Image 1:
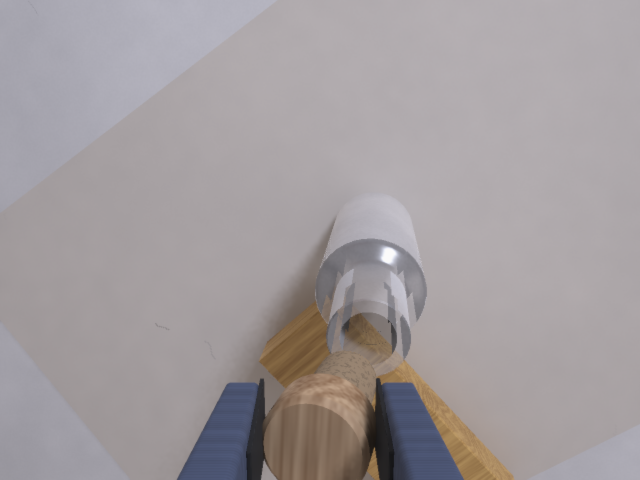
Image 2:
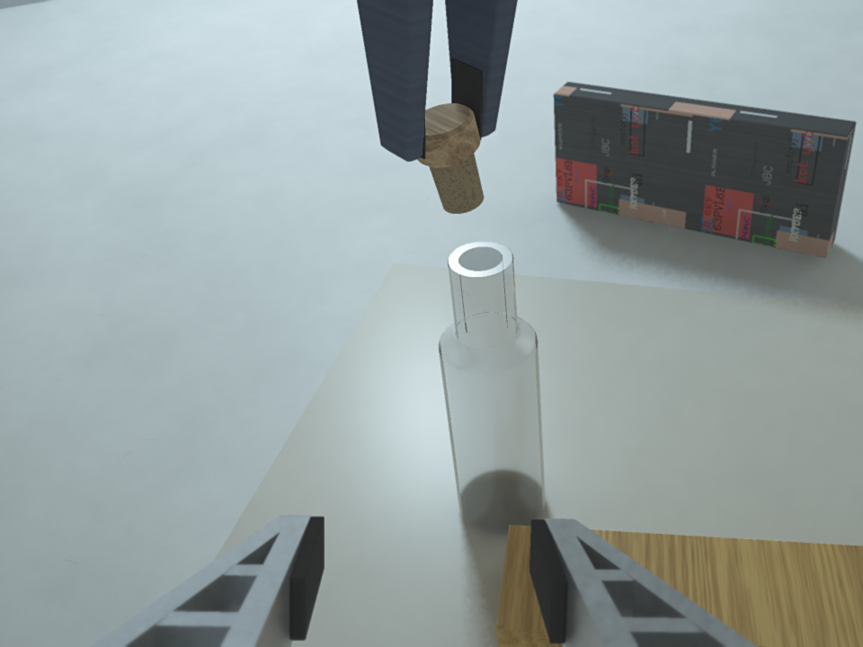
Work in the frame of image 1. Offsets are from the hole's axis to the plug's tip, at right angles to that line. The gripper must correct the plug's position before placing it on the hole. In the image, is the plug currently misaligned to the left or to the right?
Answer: To the left
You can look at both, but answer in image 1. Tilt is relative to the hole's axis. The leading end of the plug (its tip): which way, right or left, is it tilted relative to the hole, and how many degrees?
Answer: Right, 9°
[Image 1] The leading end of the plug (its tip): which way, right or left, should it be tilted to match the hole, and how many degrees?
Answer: Left, 9°
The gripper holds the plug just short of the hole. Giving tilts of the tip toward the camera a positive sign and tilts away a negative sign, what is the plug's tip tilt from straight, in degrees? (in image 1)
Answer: -2°
